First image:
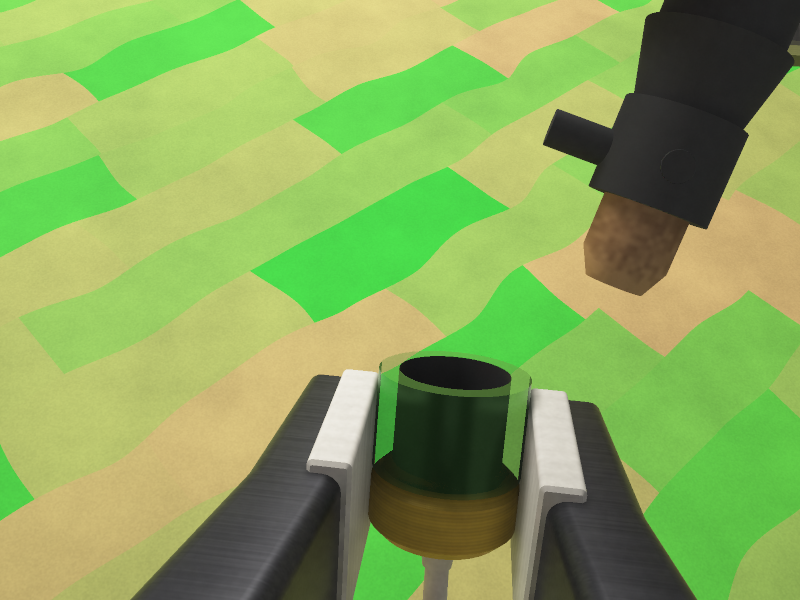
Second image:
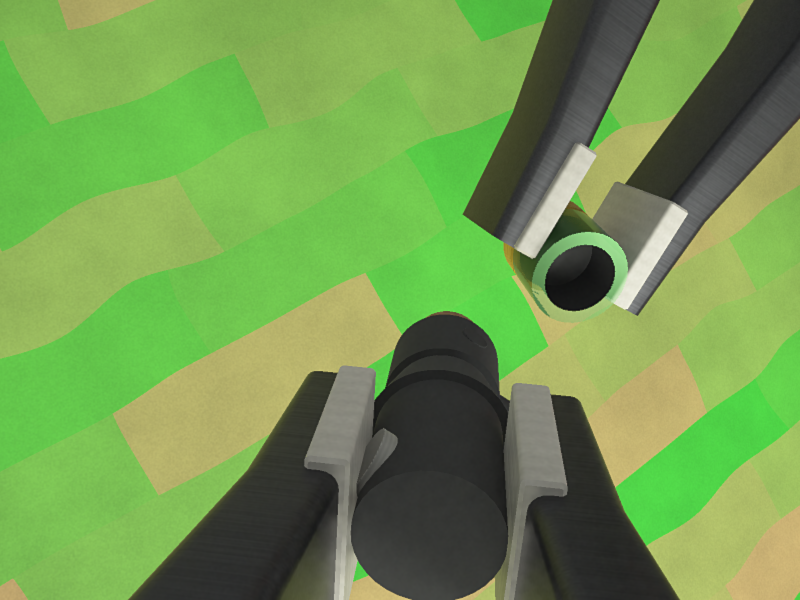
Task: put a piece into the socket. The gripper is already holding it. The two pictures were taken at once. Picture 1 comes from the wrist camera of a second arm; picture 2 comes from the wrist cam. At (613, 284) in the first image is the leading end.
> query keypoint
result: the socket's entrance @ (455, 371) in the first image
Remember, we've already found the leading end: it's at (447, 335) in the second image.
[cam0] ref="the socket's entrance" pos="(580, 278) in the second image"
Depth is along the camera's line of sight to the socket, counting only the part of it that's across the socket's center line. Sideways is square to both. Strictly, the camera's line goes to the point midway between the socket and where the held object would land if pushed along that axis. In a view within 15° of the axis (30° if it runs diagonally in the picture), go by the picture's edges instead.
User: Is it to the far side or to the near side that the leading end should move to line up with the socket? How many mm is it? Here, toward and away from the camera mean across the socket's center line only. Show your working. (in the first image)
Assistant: The first image: leading end at (613, 284), socket at (455, 371)
The second image: leading end at (447, 335), socket at (580, 278)
Let g be the gap along the axis, d the offset away from the first image's camera, and s the offset to the right in the first image
s ≈ 21.9 mm
In the first image it looks 16.6 mm out along the axis: 0.96 g + 0.28 d - 0.03 s = 16.6
In the second image it looks -27.1 mm across the axis (right is positive): -0.98 d - 0.2 s = -27.1
Solving: g = 11.2 mm, d = 23.2 mm
Final answer: near side, 23.2 mm
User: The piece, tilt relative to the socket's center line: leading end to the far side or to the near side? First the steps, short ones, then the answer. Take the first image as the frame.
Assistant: If it were straight, the piece would be seen about 81° from end-on
It's seen about 86° from end-on
Its rear end leans 86 - 81 = 5° to the far side, so its leading end points to the near side
Final answer: near side
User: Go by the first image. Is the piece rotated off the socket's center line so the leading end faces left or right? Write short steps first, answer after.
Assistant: Leading end at (613, 284)
30 mm back along its center line: (689, 106)
If it were straight, that would be at (639, 94)
The difference has a component of 53.7 px right
At about 6.71 px/mm, that's 53.7 / 6.71 = 8.0 mm
Its rear end leans asin(8.0 / 30) = 15° that way, so its leading end points left
Final answer: left
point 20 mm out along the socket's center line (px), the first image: (468, 231)
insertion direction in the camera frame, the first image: [-0.08, 0.98, 0.20]
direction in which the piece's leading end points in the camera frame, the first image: [-0.35, 0.92, 0.18]
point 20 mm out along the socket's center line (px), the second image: (617, 322)
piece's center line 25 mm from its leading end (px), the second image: (442, 392)
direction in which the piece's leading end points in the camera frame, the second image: [0.09, -0.35, 0.93]
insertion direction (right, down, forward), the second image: [-0.16, -0.45, 0.88]
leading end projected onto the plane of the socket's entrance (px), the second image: (436, 310)
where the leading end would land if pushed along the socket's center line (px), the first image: (604, 350)
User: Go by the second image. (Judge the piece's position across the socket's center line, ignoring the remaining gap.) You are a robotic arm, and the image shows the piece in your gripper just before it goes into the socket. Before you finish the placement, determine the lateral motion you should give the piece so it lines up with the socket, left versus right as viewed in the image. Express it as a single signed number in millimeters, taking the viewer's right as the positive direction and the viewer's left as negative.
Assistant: +29.4 mm
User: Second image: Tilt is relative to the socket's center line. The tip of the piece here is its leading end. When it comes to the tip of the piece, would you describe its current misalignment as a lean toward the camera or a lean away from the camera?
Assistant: Away
